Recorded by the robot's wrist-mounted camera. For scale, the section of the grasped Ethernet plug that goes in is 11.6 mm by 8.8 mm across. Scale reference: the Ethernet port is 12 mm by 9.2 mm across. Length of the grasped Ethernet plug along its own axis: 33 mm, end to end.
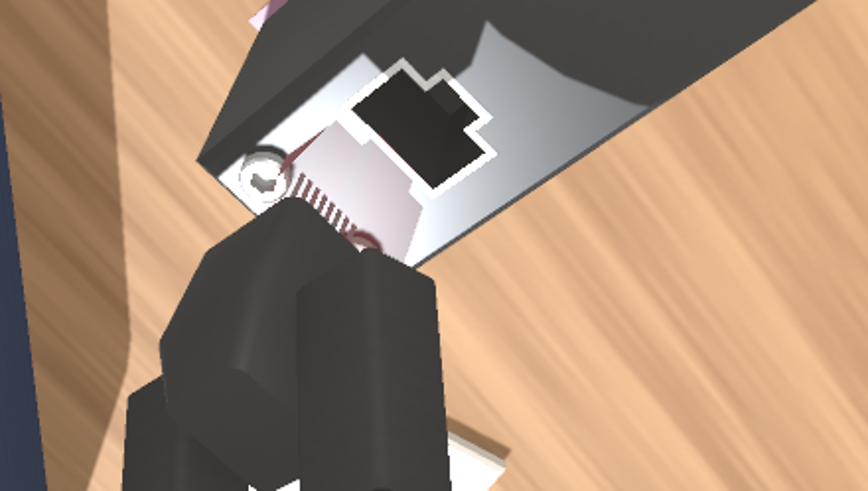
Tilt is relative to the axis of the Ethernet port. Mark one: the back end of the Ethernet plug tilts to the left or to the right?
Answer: left
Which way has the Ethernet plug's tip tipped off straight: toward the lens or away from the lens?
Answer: Toward the lens, by 4°.
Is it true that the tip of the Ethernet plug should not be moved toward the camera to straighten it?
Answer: Yes
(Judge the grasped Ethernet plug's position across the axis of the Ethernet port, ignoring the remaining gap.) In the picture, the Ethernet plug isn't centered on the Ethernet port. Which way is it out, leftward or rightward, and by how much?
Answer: Leftward, 4.4 mm
